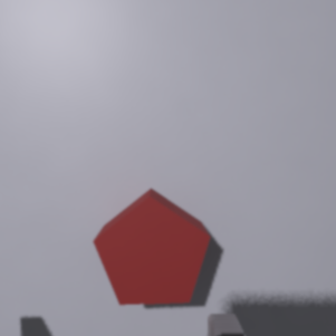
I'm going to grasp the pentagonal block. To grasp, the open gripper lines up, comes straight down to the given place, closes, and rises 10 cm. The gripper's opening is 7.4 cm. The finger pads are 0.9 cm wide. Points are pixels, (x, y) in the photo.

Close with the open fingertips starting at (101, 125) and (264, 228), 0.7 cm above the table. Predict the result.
The fingers miss it, and close on air.
